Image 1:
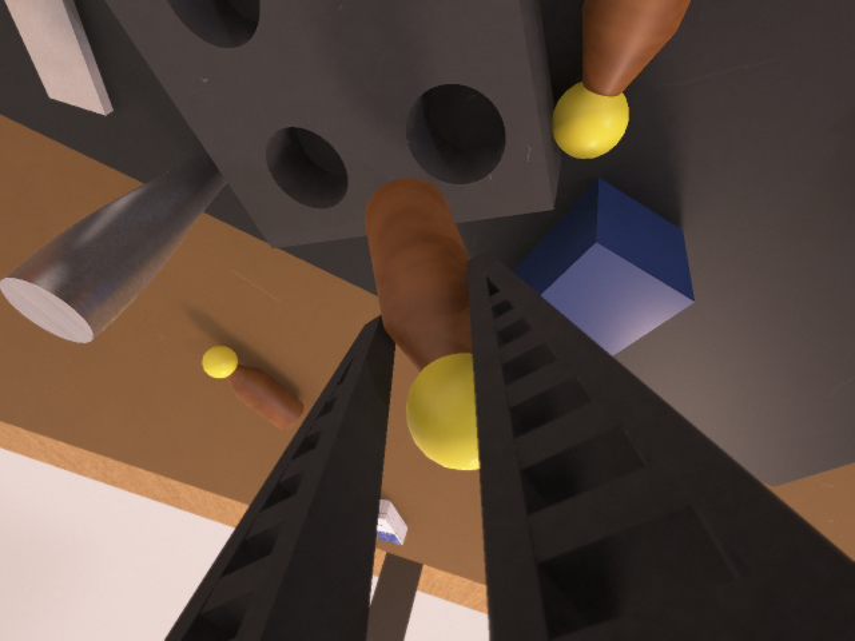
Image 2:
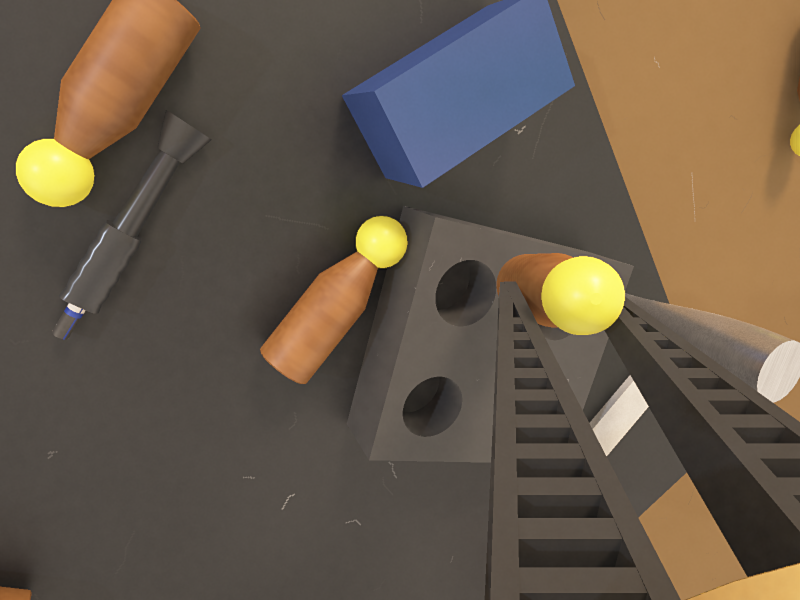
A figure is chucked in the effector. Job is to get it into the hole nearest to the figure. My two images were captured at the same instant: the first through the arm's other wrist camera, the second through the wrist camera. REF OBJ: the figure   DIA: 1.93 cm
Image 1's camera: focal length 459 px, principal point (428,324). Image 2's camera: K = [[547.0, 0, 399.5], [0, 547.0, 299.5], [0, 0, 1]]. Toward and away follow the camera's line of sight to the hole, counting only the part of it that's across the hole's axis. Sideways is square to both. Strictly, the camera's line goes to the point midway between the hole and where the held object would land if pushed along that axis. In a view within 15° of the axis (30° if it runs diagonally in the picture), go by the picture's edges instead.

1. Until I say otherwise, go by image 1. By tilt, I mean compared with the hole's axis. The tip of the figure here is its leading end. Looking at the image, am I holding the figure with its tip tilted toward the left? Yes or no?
Yes
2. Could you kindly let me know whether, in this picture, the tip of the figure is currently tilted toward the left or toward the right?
The tip is tilted toward the left.
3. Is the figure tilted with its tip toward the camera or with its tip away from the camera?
It's tilted 12° with its tip away from the camera.
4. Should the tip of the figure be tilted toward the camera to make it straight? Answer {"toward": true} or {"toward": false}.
{"toward": true}
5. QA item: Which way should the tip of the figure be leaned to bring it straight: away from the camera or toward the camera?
The tip should be leaned 12° toward the camera.
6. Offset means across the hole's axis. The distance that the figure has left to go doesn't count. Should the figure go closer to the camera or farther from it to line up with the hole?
Closer
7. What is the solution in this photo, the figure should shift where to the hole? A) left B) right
B
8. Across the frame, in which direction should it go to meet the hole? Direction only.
right
